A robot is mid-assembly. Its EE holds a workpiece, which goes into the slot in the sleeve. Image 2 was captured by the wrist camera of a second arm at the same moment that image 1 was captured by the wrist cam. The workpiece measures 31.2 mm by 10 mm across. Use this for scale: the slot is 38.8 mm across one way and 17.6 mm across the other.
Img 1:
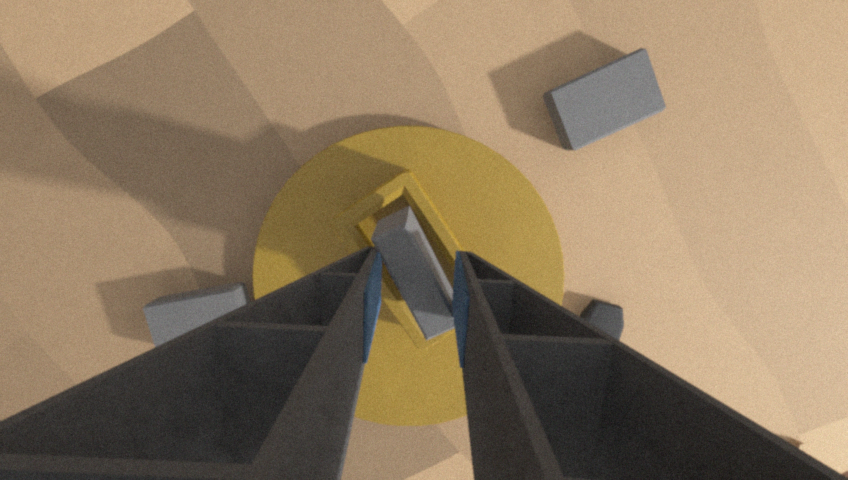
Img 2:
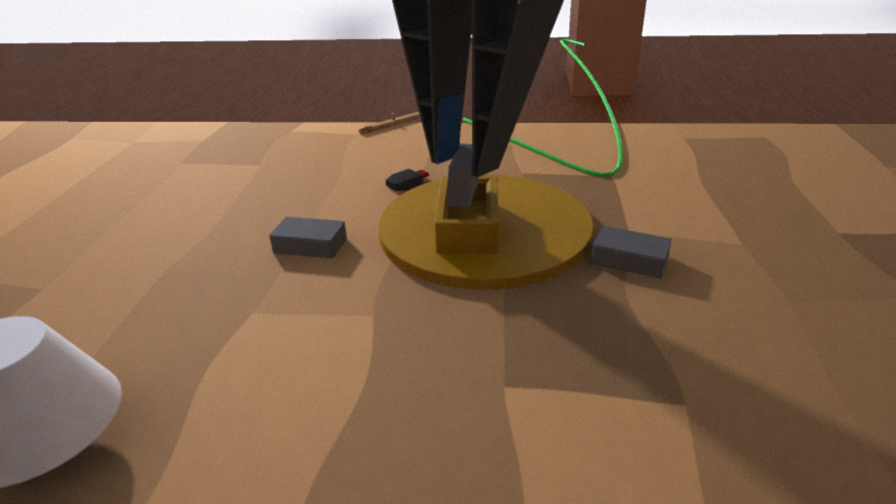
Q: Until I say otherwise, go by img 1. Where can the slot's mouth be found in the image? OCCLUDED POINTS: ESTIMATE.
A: x=414, y=264
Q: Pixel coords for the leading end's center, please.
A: x=418, y=258
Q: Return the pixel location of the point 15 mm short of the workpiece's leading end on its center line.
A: x=417, y=276
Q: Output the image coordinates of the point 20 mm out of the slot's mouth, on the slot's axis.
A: x=413, y=283
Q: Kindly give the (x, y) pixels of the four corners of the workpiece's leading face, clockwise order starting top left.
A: x=382, y=221, x=408, y=209, x=451, y=293, x=427, y=304
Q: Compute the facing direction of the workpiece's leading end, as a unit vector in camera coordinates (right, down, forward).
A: [0.00, -0.27, 0.96]
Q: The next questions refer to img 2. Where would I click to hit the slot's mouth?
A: x=467, y=197
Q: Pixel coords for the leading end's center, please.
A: x=463, y=195
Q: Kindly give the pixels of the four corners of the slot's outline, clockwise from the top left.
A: x=451, y=180, x=486, y=180, x=486, y=217, x=447, y=217
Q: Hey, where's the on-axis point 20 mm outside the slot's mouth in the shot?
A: x=467, y=158
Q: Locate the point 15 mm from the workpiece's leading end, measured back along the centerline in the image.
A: x=464, y=165
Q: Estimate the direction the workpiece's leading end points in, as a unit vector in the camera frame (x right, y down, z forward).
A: [-0.04, 0.88, 0.47]
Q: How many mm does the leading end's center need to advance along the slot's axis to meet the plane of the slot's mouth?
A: 1.8 mm
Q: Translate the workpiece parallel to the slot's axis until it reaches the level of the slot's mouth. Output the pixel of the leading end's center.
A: x=463, y=198
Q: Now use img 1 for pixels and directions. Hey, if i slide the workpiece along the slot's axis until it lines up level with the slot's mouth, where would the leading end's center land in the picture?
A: x=418, y=257
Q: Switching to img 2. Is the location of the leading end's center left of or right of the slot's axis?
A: Left
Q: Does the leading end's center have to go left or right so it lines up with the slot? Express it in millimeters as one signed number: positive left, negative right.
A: -2.2
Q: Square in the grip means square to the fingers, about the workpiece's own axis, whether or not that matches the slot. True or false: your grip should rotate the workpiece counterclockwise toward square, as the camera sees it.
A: False
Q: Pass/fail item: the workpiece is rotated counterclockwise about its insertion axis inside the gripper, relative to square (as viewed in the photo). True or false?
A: True
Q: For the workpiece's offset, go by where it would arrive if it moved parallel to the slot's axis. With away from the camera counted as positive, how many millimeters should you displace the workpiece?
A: 1.1 mm
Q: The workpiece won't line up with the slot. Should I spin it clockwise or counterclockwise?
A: Spin it 7° counterclockwise.
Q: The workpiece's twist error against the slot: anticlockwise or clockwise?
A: The twist error is clockwise.
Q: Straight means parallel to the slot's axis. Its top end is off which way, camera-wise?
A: Away from the camera.
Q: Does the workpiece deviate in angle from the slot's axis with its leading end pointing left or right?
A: Left
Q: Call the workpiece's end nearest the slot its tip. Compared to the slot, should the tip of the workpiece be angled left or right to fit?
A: Right.
